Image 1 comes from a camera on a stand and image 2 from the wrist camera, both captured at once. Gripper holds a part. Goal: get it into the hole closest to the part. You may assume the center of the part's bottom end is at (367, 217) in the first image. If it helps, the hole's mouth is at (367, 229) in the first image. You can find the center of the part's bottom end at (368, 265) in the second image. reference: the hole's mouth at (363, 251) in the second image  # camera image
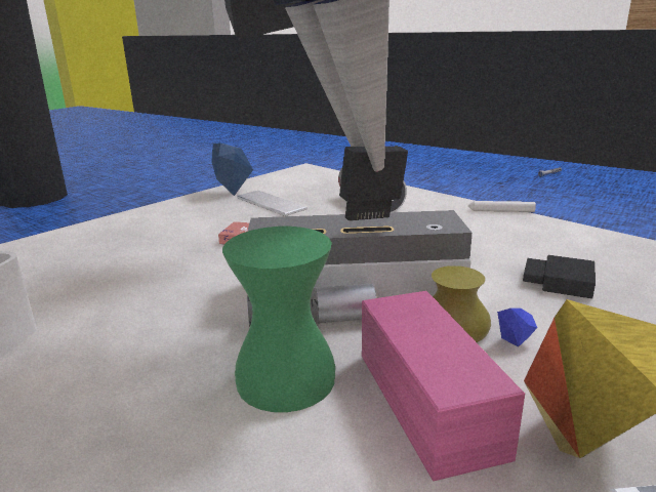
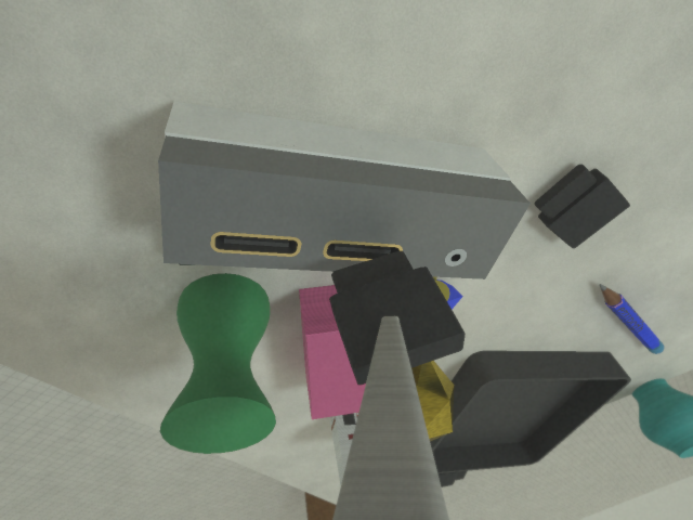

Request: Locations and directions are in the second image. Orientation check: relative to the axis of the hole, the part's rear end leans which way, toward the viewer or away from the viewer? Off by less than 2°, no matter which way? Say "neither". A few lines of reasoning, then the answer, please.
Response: Leading end at (368, 265)
30 mm back along its center line: (401, 338)
If it were straight, that would be at (391, 336)
The difference has a component of 5.6 px away from the viewer
At about 2.07 px/mm, that's 5.6 / 2.07 = 2.7 mm
Its rear end leans asin(2.7 / 30) = 5° that way, so its leading end points toward the viewer
Answer: Away

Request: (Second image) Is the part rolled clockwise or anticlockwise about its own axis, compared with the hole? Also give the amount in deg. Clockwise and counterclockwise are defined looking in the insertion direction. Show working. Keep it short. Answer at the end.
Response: Across its leading end, its midline runs from (331, 276) to (403, 254)
Matched to the hole, that would run from (332, 266) to (401, 264)
So it's rolled about 22° anticlockwise
Answer: 22° anticlockwise
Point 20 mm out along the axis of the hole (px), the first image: (367, 193)
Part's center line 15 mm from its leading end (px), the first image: (371, 190)
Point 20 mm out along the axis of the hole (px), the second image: (377, 292)
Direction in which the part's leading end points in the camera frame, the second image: [-0.28, -0.69, 0.67]
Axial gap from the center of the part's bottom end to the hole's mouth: 7.1 mm
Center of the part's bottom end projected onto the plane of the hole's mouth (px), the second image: (363, 252)
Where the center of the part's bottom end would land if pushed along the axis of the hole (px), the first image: (367, 229)
